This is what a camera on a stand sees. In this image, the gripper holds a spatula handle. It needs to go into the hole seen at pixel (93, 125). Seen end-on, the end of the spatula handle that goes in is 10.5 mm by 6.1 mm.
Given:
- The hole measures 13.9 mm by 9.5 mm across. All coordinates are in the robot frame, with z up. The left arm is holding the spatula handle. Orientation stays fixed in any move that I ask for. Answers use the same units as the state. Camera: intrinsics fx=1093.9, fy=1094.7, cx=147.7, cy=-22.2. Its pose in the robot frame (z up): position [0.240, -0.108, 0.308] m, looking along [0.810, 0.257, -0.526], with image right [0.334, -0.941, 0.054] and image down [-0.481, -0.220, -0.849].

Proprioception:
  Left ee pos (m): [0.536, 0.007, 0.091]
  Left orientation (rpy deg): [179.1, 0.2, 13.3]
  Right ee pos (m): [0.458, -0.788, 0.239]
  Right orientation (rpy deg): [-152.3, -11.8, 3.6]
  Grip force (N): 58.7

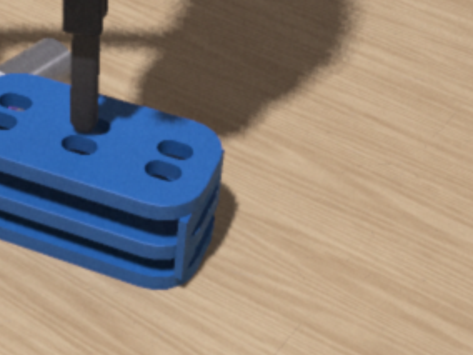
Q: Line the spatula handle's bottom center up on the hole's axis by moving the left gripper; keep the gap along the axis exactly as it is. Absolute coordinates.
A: [0.542, 0.005, 0.091]
